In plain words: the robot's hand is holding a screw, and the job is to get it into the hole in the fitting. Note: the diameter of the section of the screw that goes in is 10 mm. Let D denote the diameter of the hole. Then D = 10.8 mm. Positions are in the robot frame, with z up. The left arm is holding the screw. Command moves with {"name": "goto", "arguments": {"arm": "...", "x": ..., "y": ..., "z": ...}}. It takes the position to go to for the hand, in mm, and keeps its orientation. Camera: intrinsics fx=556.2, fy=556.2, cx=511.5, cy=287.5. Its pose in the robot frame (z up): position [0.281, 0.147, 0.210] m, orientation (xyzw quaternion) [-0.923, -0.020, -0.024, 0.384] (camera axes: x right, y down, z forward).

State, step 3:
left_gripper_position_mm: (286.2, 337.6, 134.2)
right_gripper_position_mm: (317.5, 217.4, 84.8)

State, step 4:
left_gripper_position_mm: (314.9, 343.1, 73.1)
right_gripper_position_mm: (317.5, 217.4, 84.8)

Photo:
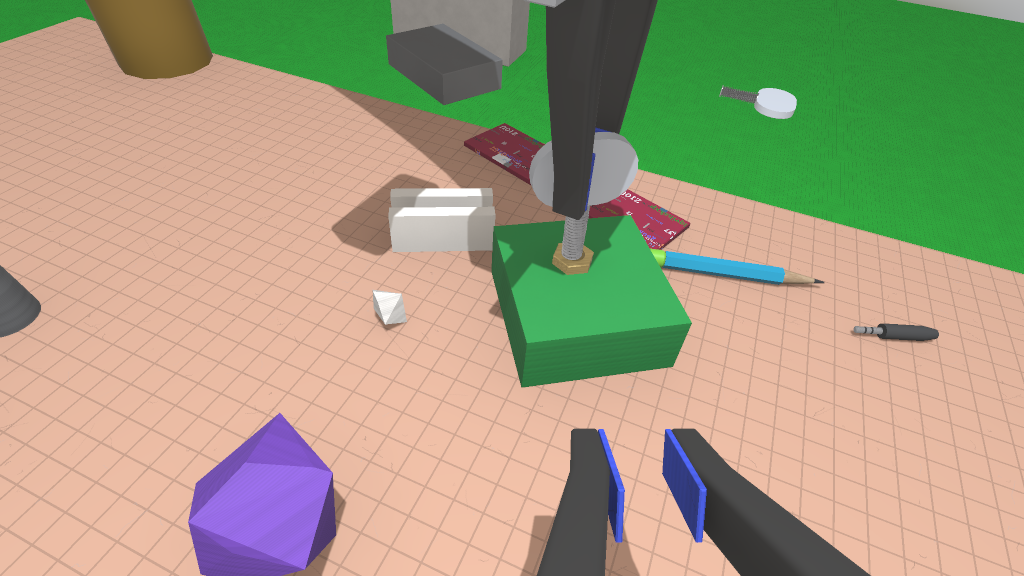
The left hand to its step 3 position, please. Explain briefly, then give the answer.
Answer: Now at (314.9, 343.1, 73.1)
Move by (-28.7, -5.5, 61.1)
x: 314.9 - 28.7 = 286.2
y: 343.1 - 5.5 = 337.6
z: 73.1 + 61.1 = 134.2
So: {"name": "goto", "arguments": {"arm": "left", "x": 286.2, "y": 337.6, "z": 134.2}}
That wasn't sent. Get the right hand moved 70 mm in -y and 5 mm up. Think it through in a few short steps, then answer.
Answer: Now at (317.5, 217.4, 84.8)
Move by (0.0, -70.0, 5.0)
x: 317.5 + 0.0 = 317.5
y: 217.4 - 70.0 = 147.4
z: 84.8 + 5.0 = 89.8
So: {"name": "goto", "arguments": {"arm": "right", "x": 317.5, "y": 147.4, "z": 89.8}}
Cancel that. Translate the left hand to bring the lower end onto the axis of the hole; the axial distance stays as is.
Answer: {"name": "goto", "arguments": {"arm": "left", "x": 316.5, "y": 346.7, "z": 73.1}}
